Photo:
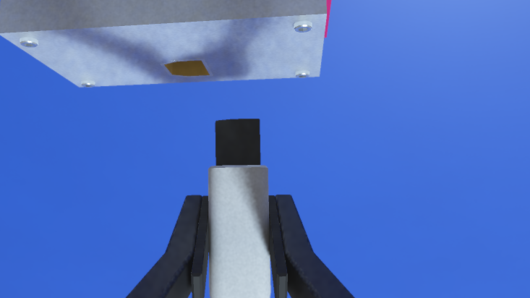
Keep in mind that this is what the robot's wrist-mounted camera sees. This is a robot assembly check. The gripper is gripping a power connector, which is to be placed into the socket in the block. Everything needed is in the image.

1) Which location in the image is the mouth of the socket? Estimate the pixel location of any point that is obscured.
(186, 68)

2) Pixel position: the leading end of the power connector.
(237, 122)

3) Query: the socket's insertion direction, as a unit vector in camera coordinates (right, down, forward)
[0.00, -0.98, 0.17]

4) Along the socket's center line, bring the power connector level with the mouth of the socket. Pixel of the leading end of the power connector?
(236, 49)

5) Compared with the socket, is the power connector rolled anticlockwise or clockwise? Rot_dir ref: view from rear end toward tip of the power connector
Clockwise

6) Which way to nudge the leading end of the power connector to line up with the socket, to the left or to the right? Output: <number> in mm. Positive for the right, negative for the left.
-14.5

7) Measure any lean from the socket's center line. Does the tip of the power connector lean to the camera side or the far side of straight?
It leans to the camera side, by 3°.

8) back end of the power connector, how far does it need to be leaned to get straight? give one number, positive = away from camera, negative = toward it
-3°

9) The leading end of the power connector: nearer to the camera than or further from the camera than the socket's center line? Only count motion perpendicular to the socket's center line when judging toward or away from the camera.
Nearer

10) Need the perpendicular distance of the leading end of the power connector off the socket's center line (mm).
22.9 mm
